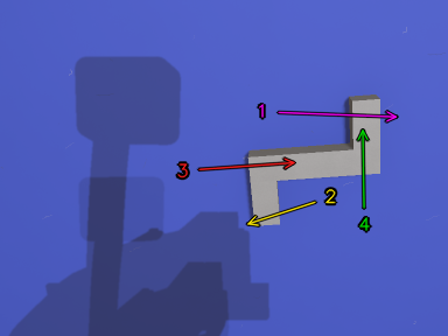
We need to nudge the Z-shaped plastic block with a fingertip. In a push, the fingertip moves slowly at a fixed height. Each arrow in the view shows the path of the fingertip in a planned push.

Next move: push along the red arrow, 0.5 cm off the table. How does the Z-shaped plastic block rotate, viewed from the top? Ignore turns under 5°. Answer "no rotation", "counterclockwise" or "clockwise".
no rotation
